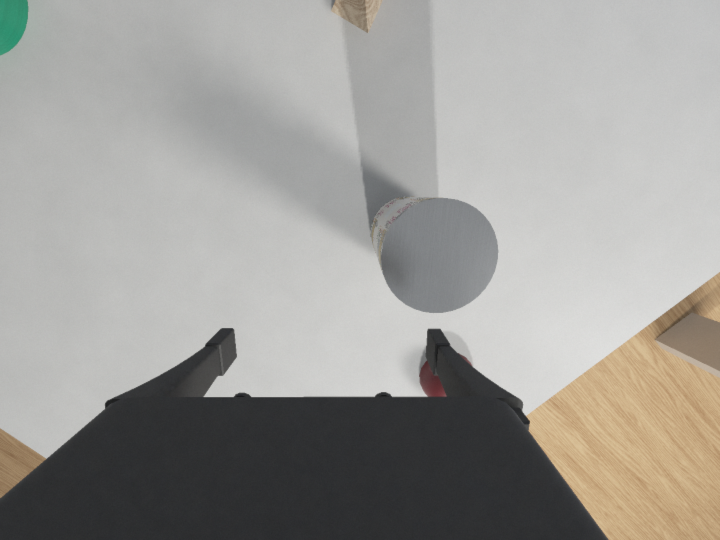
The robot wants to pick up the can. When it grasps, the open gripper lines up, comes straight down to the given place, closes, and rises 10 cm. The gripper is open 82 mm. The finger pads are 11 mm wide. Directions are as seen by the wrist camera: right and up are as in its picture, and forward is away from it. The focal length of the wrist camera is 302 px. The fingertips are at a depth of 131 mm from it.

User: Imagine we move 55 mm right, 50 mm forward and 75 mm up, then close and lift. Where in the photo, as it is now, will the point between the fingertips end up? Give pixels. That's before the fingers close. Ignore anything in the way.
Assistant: (430, 197)

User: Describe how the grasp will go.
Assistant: It slips out as the fingers close.

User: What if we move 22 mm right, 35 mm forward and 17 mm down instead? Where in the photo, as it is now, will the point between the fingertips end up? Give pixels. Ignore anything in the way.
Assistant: (376, 357)

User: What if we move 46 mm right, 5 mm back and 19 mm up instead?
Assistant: (441, 299)
